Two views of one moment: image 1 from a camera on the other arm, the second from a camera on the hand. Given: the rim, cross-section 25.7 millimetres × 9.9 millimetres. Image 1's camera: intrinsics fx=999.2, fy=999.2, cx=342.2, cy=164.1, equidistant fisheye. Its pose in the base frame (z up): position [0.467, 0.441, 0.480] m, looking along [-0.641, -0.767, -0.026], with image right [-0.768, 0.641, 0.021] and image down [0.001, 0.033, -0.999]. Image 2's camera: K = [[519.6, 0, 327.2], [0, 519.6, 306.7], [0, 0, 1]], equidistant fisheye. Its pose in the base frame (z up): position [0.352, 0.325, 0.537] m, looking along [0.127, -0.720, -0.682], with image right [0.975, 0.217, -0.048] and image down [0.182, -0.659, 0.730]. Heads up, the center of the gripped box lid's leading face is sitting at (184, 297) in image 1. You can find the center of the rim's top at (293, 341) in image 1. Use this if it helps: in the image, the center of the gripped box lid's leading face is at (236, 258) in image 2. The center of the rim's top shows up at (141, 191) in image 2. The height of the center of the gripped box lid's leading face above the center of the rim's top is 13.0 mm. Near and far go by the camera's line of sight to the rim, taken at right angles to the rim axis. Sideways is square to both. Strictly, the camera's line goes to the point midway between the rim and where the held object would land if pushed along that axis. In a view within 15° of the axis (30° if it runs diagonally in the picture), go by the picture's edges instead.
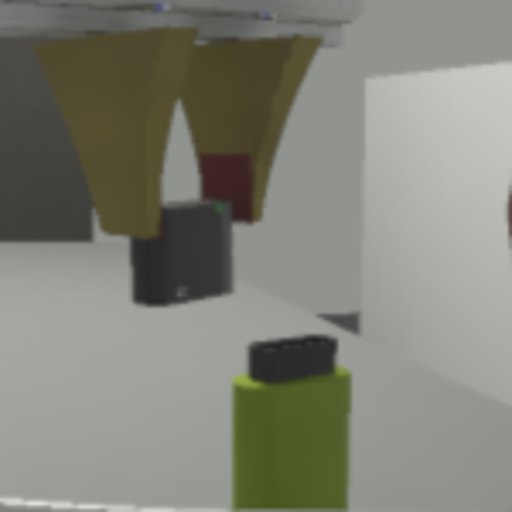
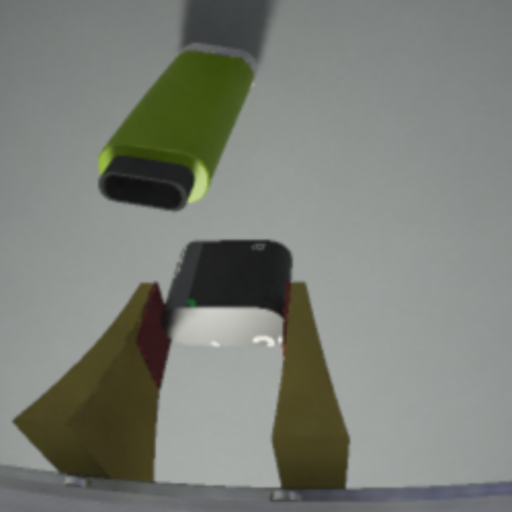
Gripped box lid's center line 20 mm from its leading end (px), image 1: (181, 215)
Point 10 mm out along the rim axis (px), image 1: (294, 303)
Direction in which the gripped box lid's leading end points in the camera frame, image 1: [0.01, 1.00, 0.05]
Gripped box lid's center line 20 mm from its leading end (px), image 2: (224, 318)
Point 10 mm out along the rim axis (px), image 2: (129, 214)
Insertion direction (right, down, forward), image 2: [0.05, -0.73, 0.68]
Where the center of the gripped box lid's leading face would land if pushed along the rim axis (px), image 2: (244, 226)
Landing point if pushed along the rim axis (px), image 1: (184, 349)

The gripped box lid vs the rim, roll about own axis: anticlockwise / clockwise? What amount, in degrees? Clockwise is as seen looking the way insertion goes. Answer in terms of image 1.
Anticlockwise, 13 deg

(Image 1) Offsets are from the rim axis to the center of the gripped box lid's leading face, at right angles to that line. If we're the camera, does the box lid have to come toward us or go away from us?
away from us

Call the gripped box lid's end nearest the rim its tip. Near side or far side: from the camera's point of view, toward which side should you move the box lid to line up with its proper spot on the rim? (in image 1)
Far side

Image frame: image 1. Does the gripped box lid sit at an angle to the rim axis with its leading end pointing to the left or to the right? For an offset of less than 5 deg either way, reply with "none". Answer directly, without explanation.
none

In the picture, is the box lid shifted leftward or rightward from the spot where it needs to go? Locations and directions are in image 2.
It's shifted rightward.

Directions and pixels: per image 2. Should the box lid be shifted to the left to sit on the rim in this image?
Yes
